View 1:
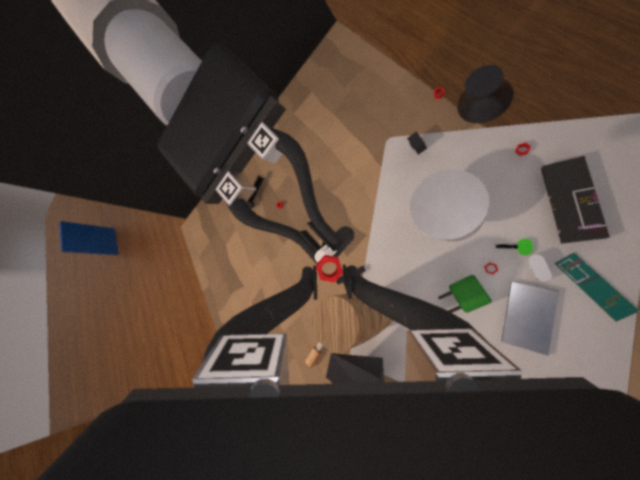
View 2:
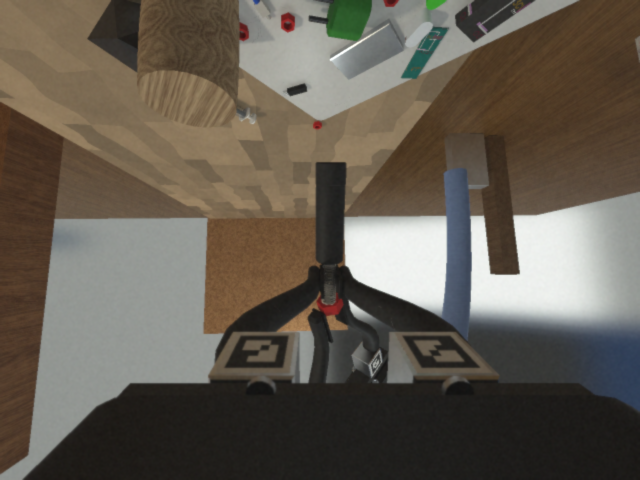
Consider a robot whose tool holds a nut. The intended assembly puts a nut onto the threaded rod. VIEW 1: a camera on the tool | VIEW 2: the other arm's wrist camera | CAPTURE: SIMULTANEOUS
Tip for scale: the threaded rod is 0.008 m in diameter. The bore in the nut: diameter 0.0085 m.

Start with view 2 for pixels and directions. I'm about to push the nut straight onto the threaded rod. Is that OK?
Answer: No. Swing the nut's tail end 12° left and 13° towards the camera, pivoting on its leading end. Shift the nut 0.65 cm towards the camera. Then guide it straight on.

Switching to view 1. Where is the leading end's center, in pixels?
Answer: x=328, y=266

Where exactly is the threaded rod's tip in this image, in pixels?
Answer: x=321, y=257

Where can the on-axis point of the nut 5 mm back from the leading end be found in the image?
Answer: x=329, y=269

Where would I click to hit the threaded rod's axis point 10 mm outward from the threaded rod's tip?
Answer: x=315, y=262

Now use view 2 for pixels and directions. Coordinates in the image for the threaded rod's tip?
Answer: x=328, y=301

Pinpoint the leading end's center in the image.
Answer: x=328, y=298

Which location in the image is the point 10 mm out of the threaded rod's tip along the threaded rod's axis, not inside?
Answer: x=328, y=317

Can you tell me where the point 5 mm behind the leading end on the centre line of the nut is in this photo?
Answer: x=330, y=304

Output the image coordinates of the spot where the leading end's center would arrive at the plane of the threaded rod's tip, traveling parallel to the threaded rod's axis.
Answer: x=328, y=295

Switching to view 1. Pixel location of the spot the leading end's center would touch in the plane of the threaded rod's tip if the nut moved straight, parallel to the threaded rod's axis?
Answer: x=329, y=265
